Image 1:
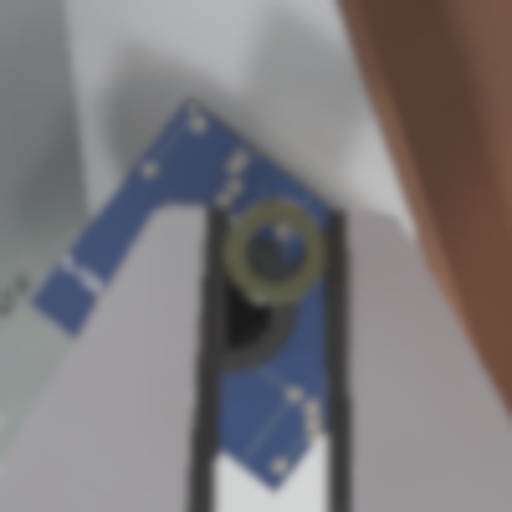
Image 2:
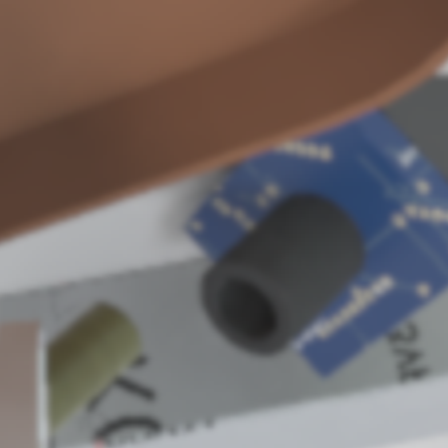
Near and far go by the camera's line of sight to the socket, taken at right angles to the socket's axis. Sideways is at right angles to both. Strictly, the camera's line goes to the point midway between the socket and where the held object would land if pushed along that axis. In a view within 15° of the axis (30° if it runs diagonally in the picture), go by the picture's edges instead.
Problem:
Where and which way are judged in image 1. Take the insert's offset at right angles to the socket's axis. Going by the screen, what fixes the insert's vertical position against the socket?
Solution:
Bring it lower

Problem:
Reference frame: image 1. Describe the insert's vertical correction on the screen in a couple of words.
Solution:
Move it down

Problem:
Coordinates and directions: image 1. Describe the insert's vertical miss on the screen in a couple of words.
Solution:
Too far up

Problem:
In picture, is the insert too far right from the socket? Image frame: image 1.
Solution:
Yes
